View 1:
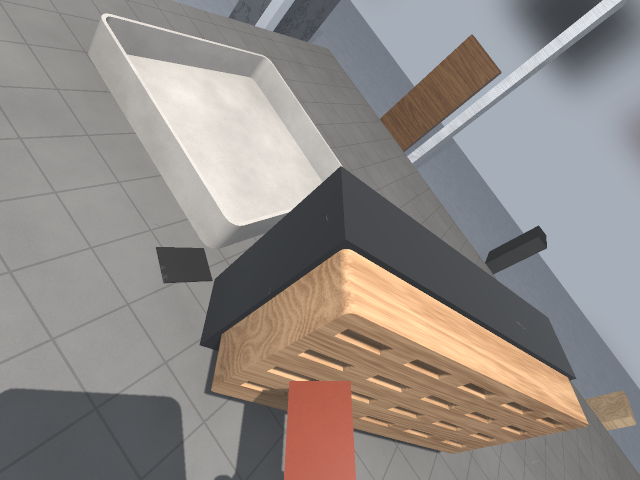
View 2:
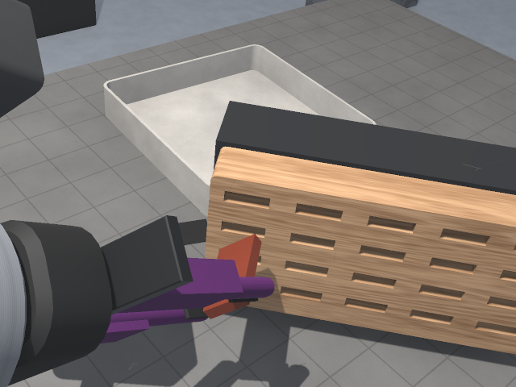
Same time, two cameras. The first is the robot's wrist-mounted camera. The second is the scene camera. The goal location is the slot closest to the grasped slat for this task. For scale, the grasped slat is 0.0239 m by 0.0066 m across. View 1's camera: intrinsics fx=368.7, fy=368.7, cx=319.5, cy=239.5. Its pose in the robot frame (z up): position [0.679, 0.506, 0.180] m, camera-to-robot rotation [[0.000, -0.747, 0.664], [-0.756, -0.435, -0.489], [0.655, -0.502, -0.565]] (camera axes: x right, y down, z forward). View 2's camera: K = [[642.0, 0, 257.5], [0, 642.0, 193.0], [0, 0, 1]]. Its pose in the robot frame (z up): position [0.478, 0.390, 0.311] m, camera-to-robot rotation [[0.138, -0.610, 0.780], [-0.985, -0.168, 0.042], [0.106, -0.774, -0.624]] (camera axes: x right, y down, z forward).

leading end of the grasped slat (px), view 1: (320, 383)
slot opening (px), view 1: (326, 360)
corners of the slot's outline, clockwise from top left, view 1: (297, 355), (309, 349), (354, 366), (342, 371)
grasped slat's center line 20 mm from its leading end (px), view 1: (320, 439)
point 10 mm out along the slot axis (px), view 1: (327, 385)
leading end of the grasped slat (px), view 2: (240, 245)
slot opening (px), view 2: (243, 229)
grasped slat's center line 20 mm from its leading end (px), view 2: (234, 271)
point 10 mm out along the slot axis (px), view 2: (240, 241)
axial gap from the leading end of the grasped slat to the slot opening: 8 mm
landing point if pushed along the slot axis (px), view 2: (242, 235)
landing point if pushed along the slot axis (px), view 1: (320, 364)
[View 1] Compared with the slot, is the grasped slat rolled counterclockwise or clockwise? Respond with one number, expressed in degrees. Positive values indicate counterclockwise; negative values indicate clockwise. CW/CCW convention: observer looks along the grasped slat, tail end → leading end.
41
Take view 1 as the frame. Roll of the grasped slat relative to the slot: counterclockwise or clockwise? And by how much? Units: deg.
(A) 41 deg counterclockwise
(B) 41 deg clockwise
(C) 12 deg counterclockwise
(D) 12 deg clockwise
A
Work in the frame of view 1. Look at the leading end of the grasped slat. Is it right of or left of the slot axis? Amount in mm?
3 mm left
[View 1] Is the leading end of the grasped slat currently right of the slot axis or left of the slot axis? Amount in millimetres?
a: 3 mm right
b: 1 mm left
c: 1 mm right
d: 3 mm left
d
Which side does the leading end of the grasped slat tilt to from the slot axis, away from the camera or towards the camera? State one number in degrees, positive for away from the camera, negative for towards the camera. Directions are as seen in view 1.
0
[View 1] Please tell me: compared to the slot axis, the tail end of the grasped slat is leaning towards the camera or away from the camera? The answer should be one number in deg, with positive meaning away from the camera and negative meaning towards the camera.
0
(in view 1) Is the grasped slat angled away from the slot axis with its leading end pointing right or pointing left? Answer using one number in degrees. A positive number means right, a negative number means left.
0
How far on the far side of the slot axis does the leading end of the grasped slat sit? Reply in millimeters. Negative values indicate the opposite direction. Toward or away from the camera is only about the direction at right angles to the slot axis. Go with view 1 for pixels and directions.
4
